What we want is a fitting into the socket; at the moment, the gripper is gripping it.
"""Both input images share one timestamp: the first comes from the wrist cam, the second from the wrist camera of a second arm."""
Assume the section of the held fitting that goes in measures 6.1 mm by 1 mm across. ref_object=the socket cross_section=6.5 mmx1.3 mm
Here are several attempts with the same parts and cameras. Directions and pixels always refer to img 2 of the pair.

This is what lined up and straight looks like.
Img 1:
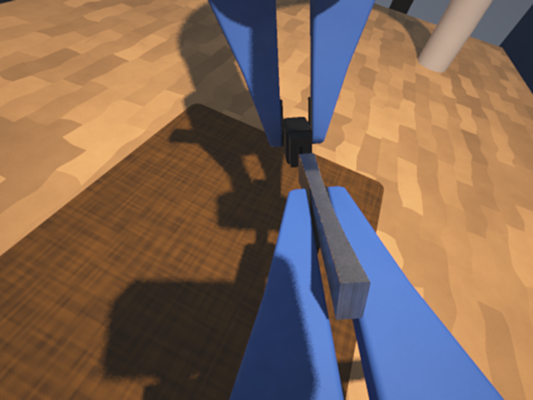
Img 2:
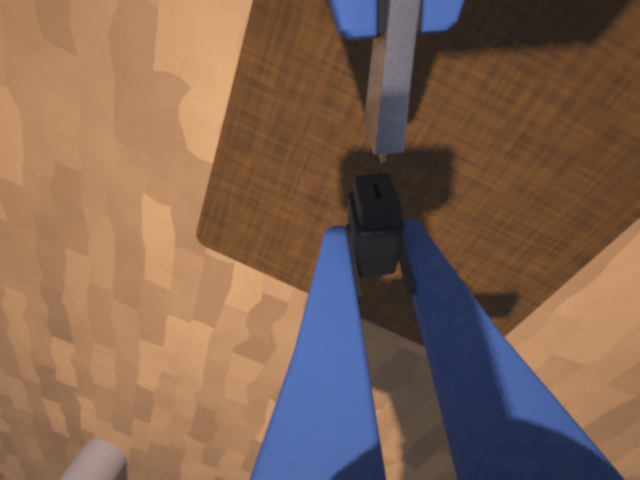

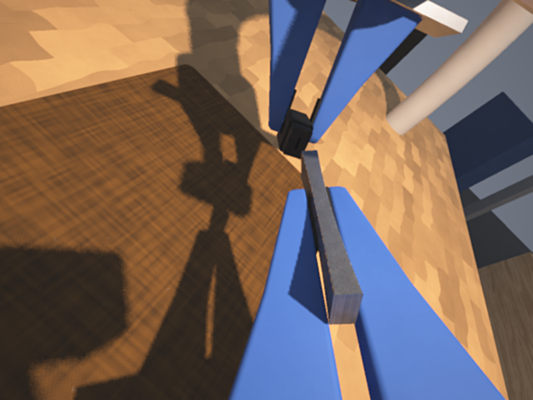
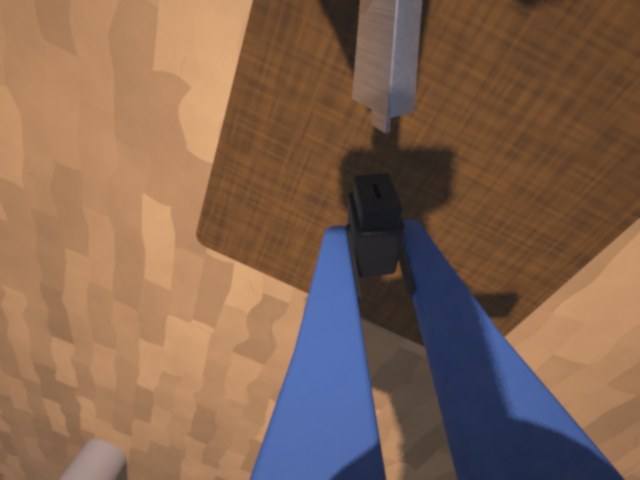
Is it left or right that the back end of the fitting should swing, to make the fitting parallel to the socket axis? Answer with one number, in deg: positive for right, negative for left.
1

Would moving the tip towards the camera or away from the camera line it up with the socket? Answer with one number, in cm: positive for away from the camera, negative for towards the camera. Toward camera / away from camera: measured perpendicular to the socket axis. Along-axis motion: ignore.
0.16

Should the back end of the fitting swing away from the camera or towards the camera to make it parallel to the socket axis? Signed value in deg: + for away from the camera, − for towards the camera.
-5

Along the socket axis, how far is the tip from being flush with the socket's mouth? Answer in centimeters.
1.84 cm

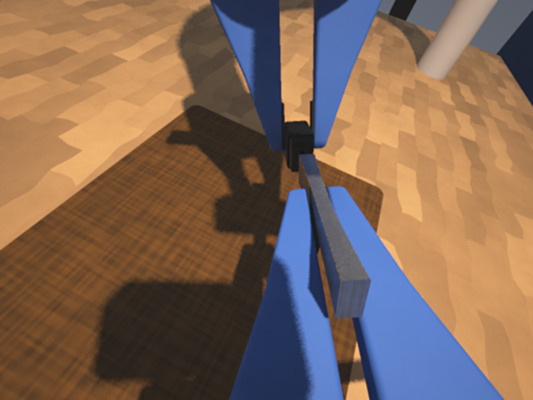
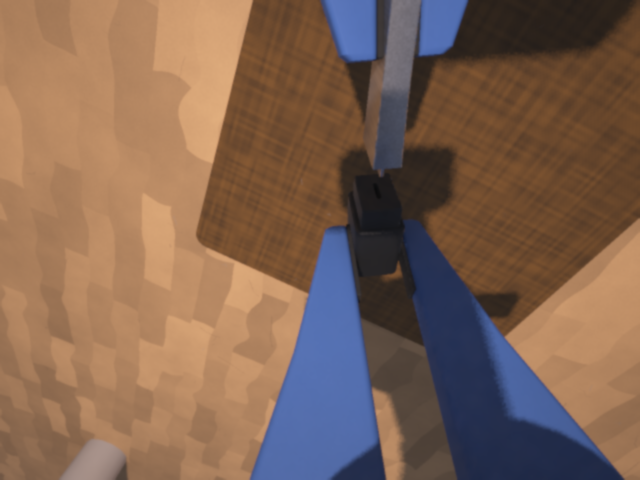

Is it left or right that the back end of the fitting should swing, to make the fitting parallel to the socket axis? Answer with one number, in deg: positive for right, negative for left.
0

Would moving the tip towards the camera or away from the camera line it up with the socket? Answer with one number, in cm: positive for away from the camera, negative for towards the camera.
0.01

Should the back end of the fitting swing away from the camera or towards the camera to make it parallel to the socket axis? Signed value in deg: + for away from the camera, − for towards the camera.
0

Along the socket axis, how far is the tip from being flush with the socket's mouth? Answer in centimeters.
0.66 cm
